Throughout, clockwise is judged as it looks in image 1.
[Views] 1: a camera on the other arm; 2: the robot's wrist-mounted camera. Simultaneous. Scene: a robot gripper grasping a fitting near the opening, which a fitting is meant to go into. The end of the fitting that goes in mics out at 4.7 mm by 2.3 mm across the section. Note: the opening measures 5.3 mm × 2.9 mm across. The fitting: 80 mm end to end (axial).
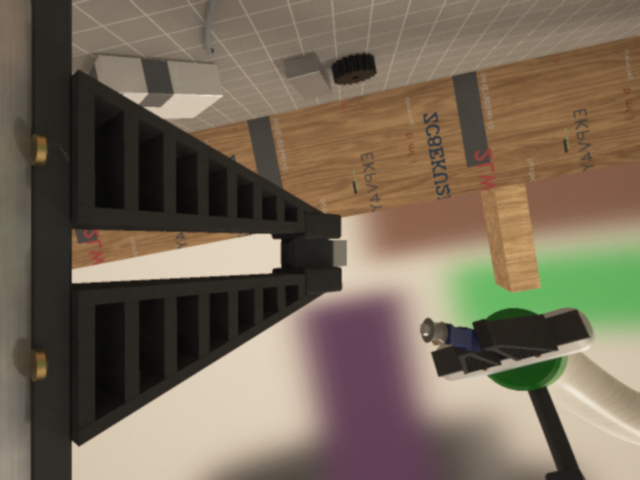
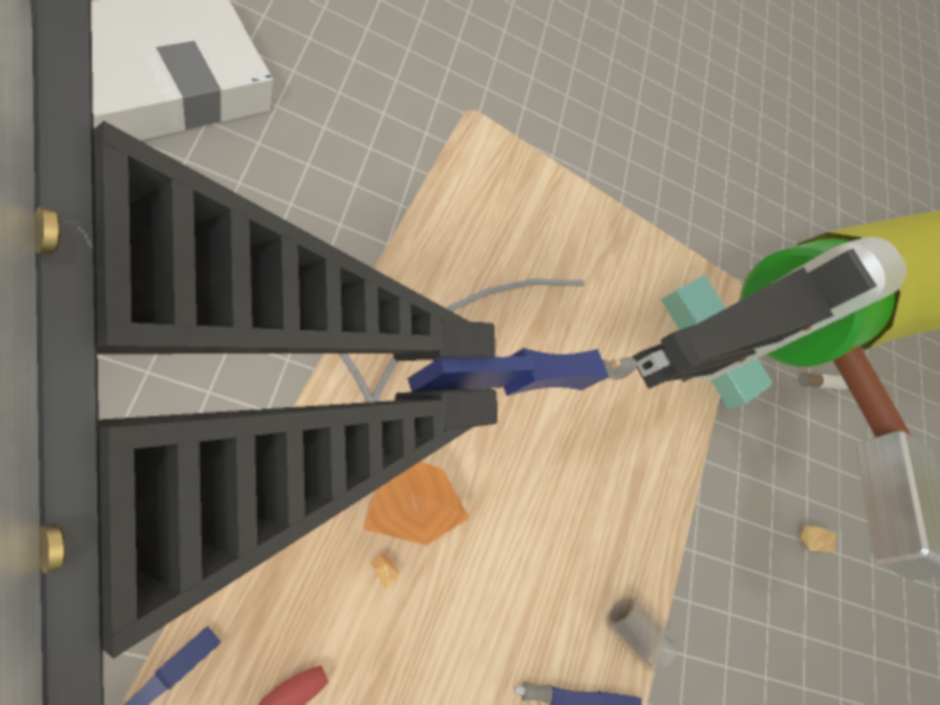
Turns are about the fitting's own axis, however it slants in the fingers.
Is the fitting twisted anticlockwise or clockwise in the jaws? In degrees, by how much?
clockwise, 22°

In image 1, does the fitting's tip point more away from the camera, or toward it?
toward
